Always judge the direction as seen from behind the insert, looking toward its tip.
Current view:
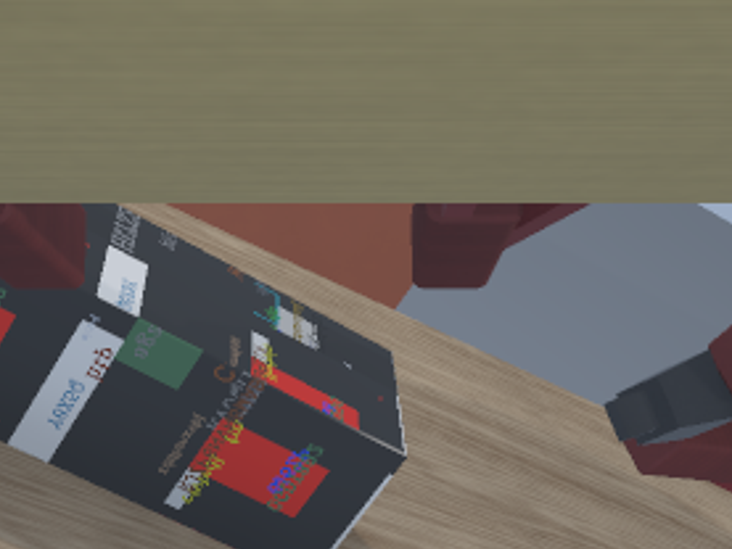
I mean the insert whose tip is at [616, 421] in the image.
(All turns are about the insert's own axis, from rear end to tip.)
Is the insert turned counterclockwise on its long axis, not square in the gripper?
Yes
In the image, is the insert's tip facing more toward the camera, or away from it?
Toward
